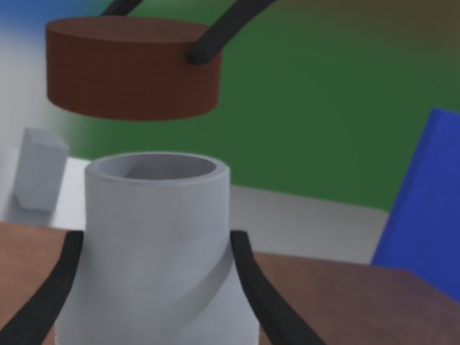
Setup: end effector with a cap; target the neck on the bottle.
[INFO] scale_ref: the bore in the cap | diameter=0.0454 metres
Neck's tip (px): [156, 165]
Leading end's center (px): [133, 97]
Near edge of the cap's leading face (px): [131, 121]
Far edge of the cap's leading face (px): [134, 79]
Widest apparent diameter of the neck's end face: 140 px
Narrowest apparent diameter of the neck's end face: 31 px
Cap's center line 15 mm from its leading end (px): [134, 43]
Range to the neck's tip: 19.5 cm
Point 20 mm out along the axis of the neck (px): [156, 99]
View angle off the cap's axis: 76 degrees
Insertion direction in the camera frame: [0.00, 0.96, 0.29]
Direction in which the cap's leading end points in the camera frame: [-0.05, 0.91, 0.41]
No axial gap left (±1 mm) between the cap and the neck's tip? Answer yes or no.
No
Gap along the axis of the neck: 21 mm
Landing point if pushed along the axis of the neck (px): [133, 170]
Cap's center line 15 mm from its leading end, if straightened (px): [132, 43]
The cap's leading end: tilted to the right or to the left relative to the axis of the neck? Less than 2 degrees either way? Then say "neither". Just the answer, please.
Left
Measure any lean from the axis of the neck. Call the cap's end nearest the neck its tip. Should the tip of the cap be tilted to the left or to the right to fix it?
The tip should be tilted to the right.
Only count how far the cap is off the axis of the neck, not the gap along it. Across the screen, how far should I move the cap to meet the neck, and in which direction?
7 mm to the right
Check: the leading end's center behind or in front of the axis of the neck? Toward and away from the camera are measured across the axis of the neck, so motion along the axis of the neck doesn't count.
In front
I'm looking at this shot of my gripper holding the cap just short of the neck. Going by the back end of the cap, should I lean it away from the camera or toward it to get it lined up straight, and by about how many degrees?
Away from the camera, 7°
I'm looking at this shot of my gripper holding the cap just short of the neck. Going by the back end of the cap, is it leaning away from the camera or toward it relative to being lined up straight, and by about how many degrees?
Toward the camera, 7°
